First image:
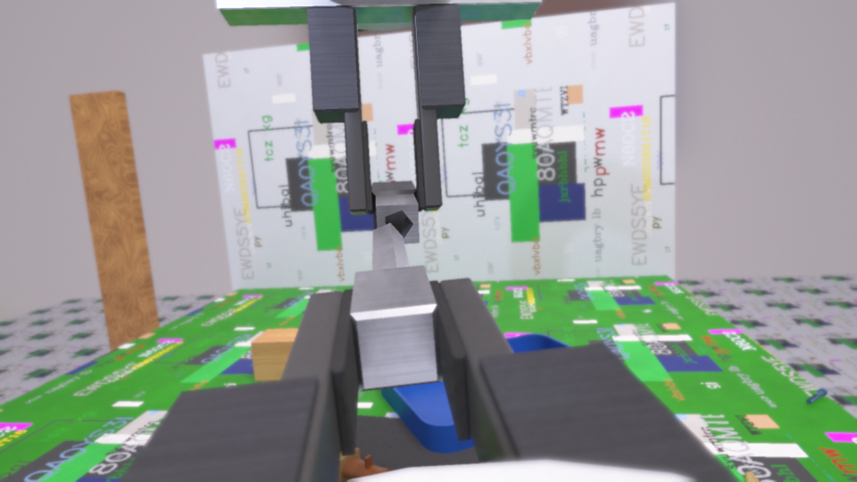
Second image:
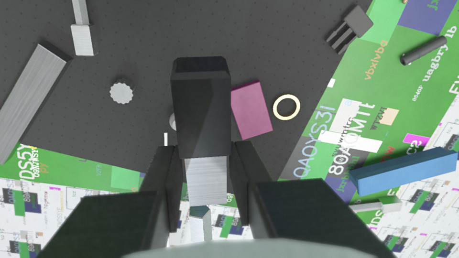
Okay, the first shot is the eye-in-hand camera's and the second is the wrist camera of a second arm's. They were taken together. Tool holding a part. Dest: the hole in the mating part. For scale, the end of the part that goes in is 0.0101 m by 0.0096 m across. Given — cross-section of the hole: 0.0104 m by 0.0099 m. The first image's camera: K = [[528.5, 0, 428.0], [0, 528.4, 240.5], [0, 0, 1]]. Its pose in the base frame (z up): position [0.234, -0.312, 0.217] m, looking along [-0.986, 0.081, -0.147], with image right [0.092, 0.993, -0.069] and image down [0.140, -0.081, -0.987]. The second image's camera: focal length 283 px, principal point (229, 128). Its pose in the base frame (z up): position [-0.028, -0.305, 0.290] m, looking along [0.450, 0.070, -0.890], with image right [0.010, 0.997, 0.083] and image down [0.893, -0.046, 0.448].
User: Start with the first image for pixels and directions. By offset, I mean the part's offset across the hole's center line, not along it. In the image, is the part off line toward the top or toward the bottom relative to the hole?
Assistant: Toward the bottom

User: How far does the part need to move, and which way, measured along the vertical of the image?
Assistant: 1.8 mm toward the top

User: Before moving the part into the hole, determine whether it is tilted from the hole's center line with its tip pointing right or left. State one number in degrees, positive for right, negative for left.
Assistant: 0

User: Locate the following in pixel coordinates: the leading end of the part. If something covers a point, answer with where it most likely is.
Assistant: (386, 238)

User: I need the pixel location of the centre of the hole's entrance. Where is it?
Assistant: (398, 224)

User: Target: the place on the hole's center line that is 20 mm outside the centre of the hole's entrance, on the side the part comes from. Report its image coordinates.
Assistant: (400, 237)

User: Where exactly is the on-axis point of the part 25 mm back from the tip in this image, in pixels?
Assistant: (388, 258)

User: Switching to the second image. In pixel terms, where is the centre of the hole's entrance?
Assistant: (207, 192)

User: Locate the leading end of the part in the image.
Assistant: (198, 209)

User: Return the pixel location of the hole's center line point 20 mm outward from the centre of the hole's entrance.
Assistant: (209, 224)

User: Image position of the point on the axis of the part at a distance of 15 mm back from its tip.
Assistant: (200, 231)

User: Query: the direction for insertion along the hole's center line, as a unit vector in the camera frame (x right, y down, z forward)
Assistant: [0.00, -0.85, -0.53]

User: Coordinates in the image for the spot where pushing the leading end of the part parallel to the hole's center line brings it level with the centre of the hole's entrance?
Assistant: (197, 190)

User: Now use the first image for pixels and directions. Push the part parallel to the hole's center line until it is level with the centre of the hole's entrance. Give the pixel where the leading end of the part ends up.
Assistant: (386, 230)
